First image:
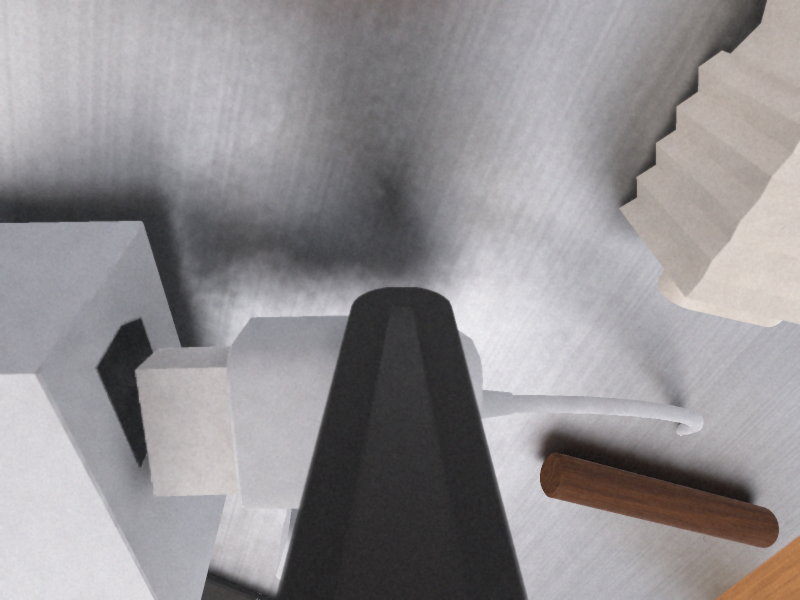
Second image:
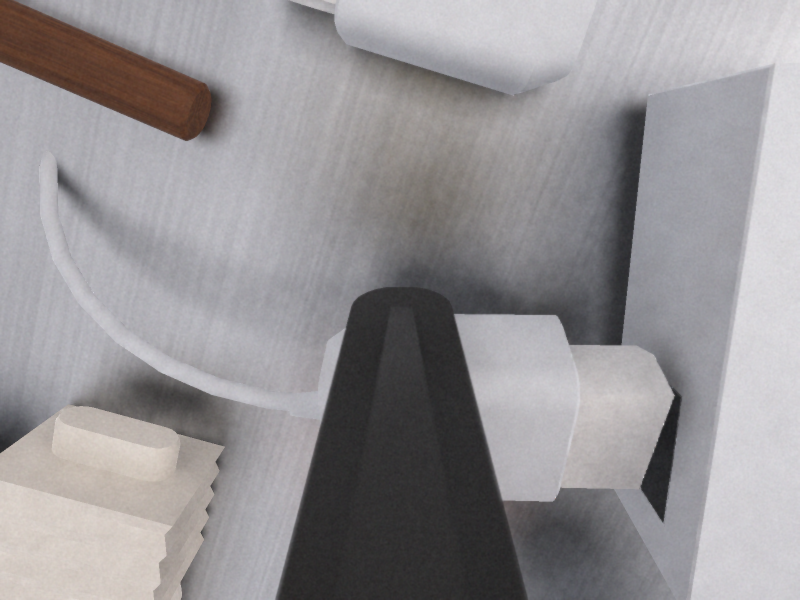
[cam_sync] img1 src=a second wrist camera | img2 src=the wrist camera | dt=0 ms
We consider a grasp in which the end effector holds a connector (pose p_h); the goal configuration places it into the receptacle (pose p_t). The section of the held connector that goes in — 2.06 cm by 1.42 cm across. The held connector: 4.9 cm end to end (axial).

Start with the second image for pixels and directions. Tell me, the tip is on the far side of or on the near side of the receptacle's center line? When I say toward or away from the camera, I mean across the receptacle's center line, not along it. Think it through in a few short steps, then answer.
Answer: The second image: tip at (641,410), receptacle at (652,438)
The first image: tip at (162,412), receptacle at (137,385)
Let g be the gap along the axis, d the offset away from the second image's camera, and s the offset downward in the second image
s ≈ -4.3 mm
In the second image it looks 1.3 mm out along the axis: 0.93 g + 0.37 d + 0.01 s = 1.3
In the first image it looks 4.4 mm across the axis (down is positive): -0.95 d - 0.32 s = 4.4
Solving: g = 2.7 mm, d = -3.2 mm
Final answer: Near side
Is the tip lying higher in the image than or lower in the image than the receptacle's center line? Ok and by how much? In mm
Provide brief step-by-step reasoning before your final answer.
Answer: Tip at (641,410), receptacle at (652,438)
Gap along the axis ≈ 2.6 mm
Pushed straight in, it lands at (658,410)
Its miss has a component of 28.1 px toward the top of the picture
Scale that way ≈ 6.47 px/mm
Offset = 28.1 / 6.47 = 4.3 mm
Final answer: 4.3 mm higher
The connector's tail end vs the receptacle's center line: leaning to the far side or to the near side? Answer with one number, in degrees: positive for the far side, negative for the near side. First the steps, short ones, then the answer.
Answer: If it were straight, the connector would be seen about 69° from end-on
It's seen about 69° from end-on
Its tail end leans 69 - 69 = 0°
Final answer: 0
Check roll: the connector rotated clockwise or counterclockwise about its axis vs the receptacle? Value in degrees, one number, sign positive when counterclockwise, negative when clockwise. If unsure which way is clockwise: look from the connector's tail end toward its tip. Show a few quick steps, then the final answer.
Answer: Across its tip, its midline runs from (628,378) to (656,445)
Matched to the receptacle, that would run from (625,391) to (660,432)
So it's rolled about 21° clockwise
Final answer: -21
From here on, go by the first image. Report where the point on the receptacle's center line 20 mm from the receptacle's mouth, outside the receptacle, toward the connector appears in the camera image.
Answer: (269,381)
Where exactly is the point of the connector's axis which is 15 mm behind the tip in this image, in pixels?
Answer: (257,410)
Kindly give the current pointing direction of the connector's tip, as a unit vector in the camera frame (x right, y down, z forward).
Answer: [-1.00, 0.02, -0.03]
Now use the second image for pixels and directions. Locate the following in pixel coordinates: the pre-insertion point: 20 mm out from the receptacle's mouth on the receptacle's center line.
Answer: (527,436)
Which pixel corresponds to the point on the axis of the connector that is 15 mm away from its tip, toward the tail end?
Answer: (545,408)
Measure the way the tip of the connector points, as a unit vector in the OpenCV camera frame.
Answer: [1.00, 0.01, -0.03]
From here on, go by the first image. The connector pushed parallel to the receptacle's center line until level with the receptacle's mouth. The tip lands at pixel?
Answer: (145,413)
